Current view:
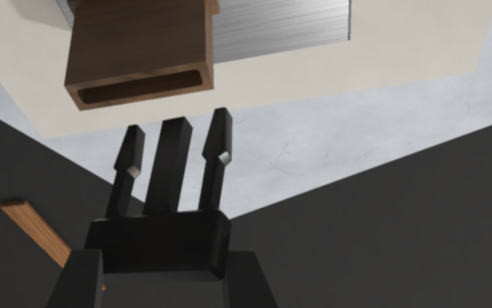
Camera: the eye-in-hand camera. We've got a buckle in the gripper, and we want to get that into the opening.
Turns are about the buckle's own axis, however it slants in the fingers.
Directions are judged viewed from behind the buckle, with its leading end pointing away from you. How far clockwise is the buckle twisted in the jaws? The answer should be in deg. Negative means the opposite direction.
-29
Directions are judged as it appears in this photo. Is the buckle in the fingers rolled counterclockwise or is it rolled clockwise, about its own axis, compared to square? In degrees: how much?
counterclockwise, 29 degrees
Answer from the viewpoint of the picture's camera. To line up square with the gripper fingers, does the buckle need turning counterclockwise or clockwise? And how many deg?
clockwise, 29 degrees
